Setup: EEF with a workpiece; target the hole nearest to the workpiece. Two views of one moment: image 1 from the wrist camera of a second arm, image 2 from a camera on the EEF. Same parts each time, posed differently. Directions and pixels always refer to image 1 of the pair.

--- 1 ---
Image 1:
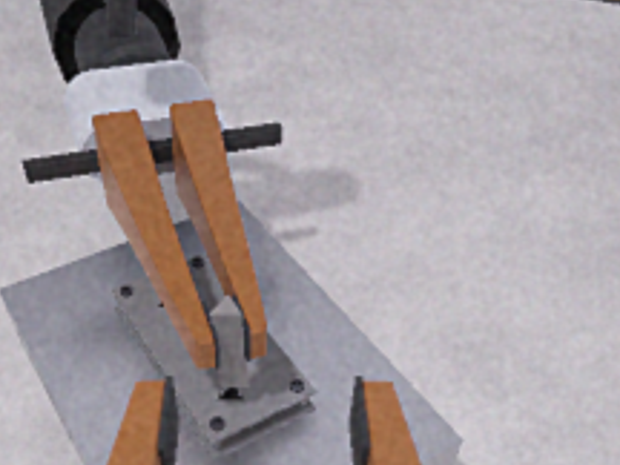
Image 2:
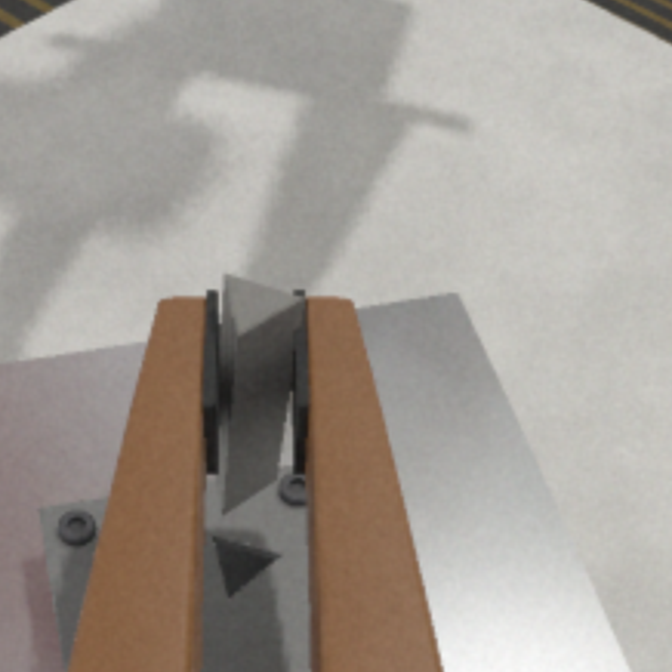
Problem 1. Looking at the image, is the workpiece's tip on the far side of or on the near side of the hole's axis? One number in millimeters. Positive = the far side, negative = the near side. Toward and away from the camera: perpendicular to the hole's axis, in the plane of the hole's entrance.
-5.1

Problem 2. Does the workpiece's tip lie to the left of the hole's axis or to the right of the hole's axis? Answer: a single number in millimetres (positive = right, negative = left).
2.2

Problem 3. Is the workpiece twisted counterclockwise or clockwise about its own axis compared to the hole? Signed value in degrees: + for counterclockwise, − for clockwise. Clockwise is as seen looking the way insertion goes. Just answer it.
-4
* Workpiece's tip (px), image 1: (235, 381)
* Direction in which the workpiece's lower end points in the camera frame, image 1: [0.04, 0.61, 0.79]

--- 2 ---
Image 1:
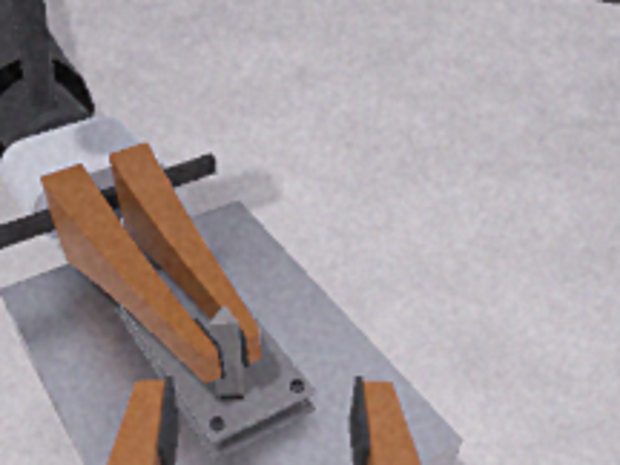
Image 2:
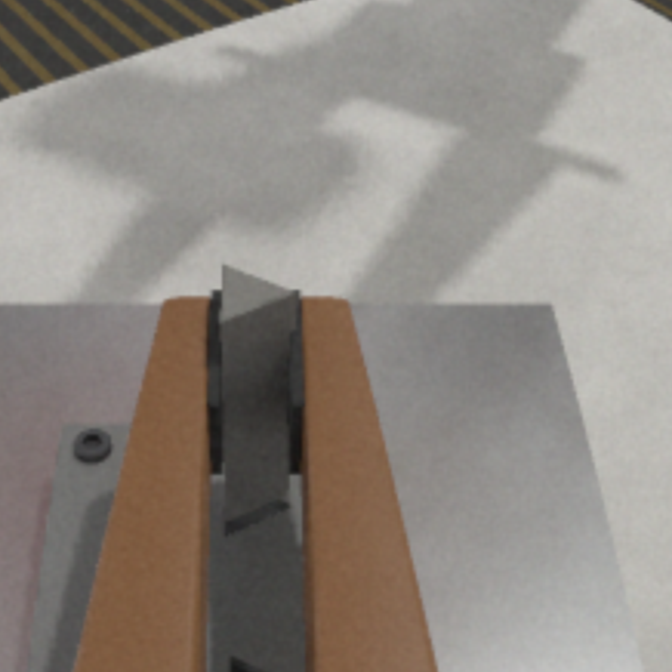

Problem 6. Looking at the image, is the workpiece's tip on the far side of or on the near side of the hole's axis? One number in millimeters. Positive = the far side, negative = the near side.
0.1

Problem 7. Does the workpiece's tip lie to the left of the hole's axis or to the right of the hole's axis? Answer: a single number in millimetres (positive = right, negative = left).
0.0

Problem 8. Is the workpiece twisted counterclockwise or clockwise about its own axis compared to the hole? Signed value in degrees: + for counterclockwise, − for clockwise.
0
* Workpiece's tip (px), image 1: (230, 388)
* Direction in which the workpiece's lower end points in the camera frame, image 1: [0.01, 0.62, 0.78]

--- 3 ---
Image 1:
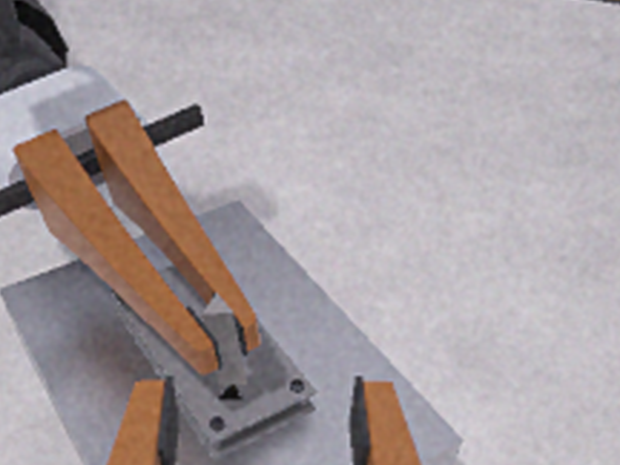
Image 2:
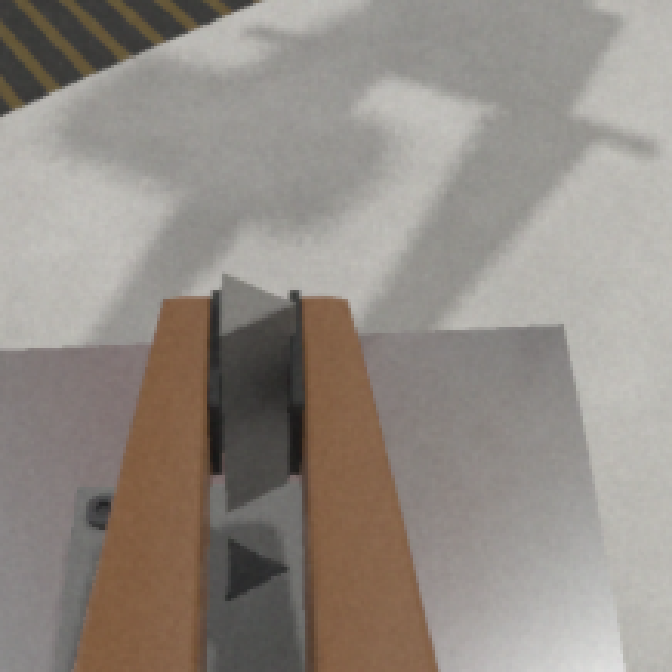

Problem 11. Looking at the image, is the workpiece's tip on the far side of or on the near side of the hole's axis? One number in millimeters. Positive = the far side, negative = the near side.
-5.7

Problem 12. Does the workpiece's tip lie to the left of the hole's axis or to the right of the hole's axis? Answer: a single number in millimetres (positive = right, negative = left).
1.3

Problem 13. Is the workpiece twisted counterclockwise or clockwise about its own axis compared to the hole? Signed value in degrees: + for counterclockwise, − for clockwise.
1
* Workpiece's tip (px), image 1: (233, 379)
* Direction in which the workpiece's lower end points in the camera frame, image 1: [0.09, 0.58, 0.81]

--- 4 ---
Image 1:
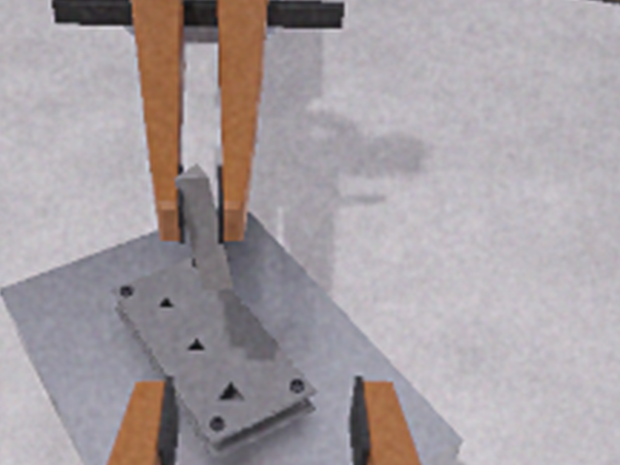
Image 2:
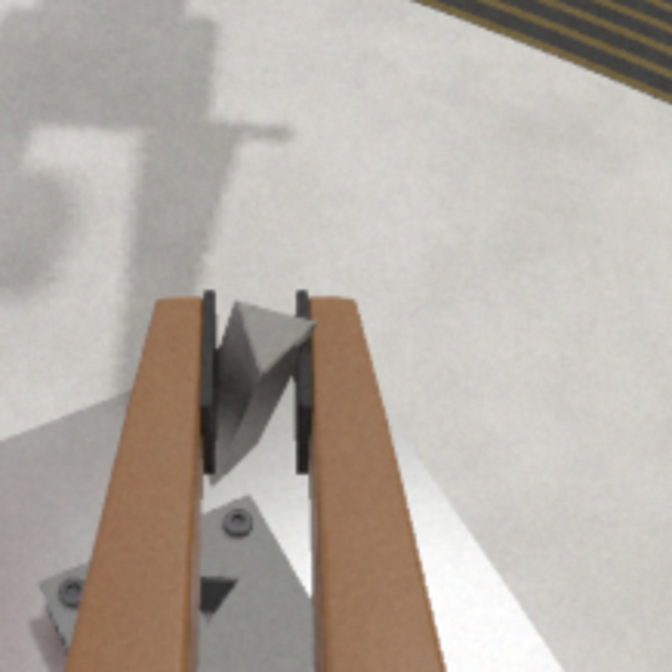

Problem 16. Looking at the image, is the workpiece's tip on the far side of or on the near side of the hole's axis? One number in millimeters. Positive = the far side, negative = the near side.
1.8

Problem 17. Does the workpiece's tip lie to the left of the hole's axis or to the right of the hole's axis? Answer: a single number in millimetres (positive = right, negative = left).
-0.8

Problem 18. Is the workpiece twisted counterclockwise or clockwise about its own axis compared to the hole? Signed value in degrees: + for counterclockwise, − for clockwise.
-8
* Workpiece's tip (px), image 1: (219, 284)
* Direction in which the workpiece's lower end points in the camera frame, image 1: [0.15, 0.73, 0.67]

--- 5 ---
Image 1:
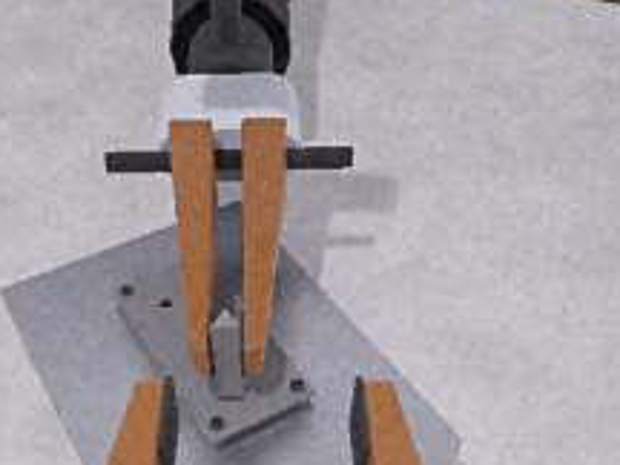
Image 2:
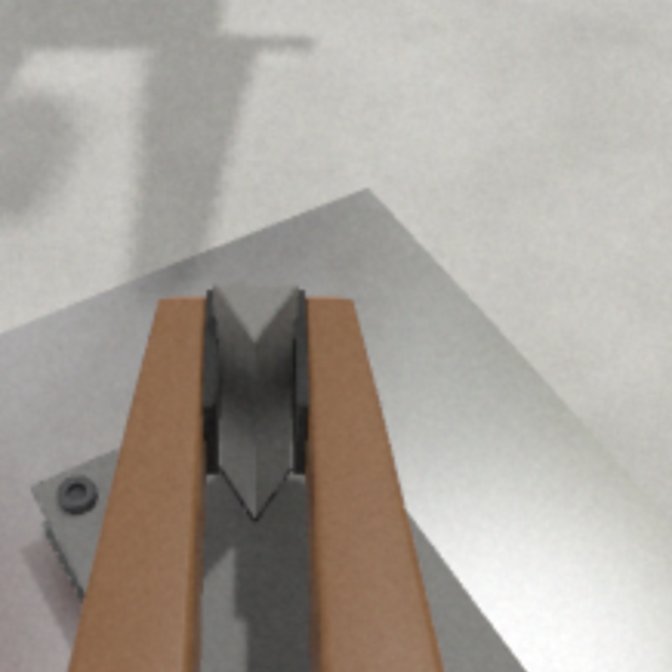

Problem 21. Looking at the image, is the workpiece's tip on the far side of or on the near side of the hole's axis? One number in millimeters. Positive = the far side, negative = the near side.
0.1

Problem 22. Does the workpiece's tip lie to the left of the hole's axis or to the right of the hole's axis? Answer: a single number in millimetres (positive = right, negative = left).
-0.1

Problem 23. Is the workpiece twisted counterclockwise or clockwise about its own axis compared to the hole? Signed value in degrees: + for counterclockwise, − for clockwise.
0
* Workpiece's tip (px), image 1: (230, 392)
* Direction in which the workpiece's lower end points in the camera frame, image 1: [0.01, 0.62, 0.78]

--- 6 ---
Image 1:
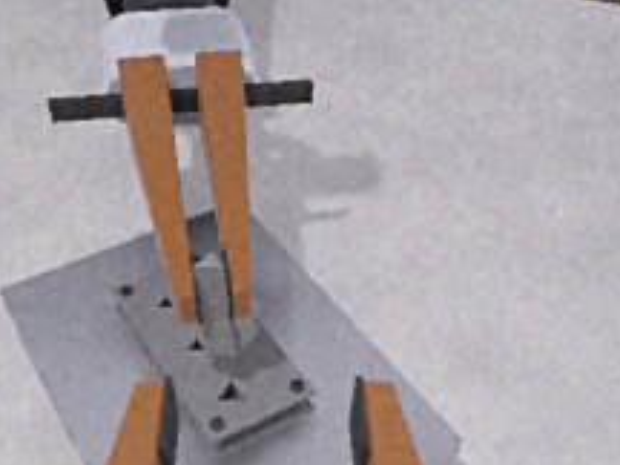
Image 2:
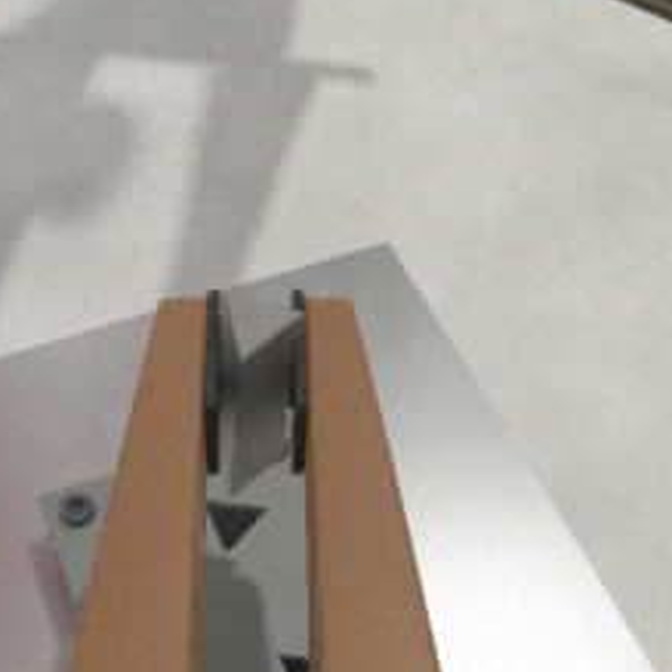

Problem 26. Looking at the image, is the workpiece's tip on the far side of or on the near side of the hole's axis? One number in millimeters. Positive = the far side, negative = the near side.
2.8

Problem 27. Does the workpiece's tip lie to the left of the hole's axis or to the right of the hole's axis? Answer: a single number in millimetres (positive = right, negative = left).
-1.6

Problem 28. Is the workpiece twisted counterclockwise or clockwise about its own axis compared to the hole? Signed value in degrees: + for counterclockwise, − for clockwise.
-9
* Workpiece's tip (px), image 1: (222, 350)
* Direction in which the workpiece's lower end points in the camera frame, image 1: [0.06, 0.69, 0.72]
